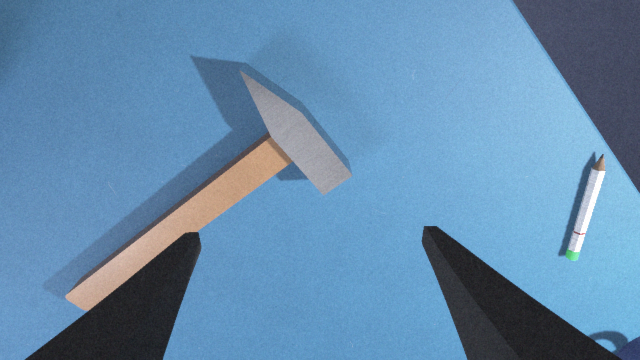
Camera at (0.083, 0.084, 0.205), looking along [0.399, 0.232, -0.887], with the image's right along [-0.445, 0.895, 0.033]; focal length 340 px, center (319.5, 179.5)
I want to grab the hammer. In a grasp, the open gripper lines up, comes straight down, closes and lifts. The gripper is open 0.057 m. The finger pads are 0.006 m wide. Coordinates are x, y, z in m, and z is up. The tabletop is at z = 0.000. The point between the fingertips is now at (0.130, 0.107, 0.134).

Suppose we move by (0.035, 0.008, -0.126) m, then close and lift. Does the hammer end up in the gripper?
No.
